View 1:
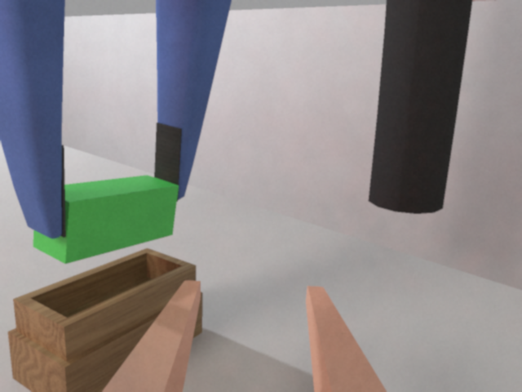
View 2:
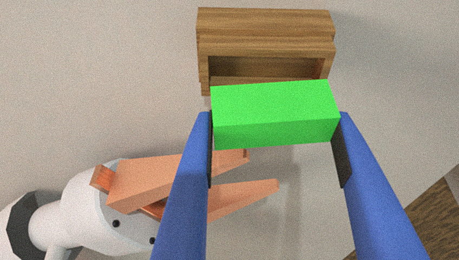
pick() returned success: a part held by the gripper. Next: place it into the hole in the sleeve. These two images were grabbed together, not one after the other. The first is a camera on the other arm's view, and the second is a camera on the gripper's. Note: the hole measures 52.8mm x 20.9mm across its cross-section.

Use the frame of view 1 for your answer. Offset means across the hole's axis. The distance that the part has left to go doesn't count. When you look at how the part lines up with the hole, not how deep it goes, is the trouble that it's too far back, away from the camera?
Yes
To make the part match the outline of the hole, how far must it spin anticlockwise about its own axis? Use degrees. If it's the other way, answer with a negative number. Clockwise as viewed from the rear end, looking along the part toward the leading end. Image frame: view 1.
-1
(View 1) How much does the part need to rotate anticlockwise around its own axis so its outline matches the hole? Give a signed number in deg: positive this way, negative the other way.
-1
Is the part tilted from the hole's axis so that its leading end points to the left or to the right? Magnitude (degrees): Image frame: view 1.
Left, 7 degrees
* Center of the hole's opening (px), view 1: (112, 280)
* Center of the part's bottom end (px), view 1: (109, 240)
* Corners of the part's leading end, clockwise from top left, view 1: (32, 247), (142, 222), (172, 235), (65, 264)
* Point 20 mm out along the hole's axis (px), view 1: (110, 230)
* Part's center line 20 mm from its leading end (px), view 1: (113, 188)
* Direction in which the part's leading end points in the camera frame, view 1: [-0.16, 0.96, 0.24]
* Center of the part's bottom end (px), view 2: (267, 96)
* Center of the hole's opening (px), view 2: (264, 75)
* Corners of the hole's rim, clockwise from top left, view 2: (207, 55), (325, 57), (315, 92), (208, 90)
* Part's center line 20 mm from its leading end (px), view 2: (275, 133)
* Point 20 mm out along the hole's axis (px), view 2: (267, 105)
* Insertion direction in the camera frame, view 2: [0.00, -0.76, 0.65]
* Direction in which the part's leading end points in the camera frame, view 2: [-0.09, -0.81, 0.58]
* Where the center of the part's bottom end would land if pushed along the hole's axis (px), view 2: (264, 73)
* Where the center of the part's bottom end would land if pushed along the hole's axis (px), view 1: (110, 279)
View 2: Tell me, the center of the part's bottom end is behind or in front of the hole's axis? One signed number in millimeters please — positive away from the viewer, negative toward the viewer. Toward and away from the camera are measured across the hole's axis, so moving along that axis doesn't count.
-1
